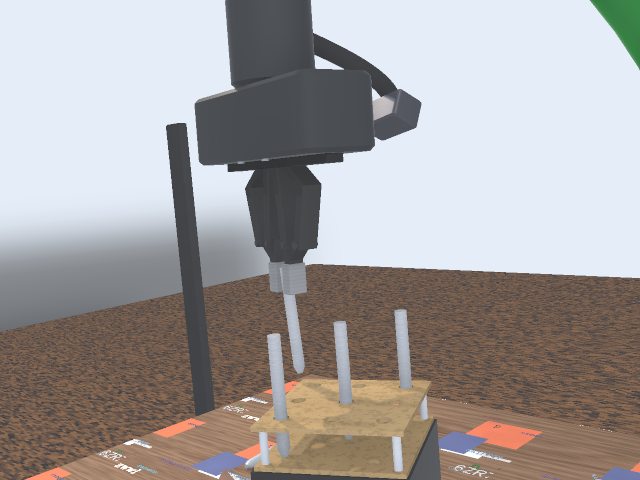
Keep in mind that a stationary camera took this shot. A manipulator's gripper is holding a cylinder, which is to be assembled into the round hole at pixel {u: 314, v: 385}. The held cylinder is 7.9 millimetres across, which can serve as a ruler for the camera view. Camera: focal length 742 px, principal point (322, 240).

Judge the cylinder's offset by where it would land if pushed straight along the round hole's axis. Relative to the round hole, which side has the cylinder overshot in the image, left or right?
Left
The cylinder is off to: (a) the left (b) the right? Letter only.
a
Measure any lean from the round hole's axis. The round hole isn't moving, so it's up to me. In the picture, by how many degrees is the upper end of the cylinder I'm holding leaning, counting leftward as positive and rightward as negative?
3°
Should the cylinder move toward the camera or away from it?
toward
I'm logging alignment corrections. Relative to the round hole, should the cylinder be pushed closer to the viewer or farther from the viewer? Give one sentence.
It should be pushed closer to the viewer.
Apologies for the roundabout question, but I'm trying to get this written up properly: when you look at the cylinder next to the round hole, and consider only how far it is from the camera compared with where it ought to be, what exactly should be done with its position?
Move it closer to the camera
